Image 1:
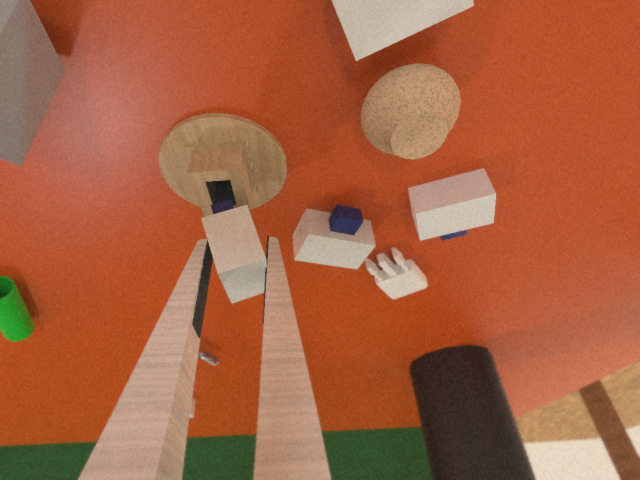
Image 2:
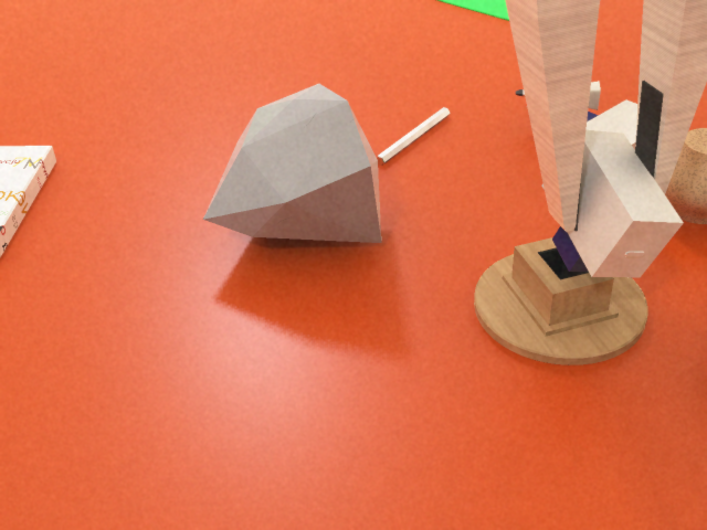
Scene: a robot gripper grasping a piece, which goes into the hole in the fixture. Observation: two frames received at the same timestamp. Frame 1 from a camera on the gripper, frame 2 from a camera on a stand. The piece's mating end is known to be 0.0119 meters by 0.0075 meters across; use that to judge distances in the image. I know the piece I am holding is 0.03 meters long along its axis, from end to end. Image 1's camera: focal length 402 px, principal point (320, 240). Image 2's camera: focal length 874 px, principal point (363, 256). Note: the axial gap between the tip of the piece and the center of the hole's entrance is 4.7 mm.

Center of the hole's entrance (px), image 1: (221, 193)
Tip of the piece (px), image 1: (223, 209)
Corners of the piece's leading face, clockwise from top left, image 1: (211, 204), (230, 199), (234, 214), (216, 219)
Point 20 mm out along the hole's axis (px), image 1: (217, 236)
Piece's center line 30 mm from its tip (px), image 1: (246, 282)
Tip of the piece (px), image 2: (571, 255)
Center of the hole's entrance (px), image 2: (562, 262)
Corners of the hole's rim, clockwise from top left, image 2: (539, 252), (564, 246), (587, 272), (560, 278)
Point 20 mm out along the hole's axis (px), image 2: (570, 202)
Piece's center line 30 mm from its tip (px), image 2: (627, 175)
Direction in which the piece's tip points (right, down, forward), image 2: [-0.31, 0.67, 0.68]
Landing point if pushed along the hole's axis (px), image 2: (569, 269)
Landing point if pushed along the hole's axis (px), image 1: (223, 200)

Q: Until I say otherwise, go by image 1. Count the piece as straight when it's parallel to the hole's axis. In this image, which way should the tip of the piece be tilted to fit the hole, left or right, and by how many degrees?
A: Right, 19 degrees

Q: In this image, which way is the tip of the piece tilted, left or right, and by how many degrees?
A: Left, 19 degrees

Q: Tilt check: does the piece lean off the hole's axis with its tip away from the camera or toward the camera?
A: Toward

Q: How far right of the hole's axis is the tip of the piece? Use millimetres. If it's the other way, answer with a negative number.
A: 1.0

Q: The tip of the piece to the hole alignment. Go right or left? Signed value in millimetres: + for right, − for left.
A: -1.0

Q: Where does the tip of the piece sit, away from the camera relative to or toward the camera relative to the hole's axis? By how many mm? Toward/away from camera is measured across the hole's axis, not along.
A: Away, 3.4 mm

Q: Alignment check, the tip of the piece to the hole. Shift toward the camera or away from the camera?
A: Toward
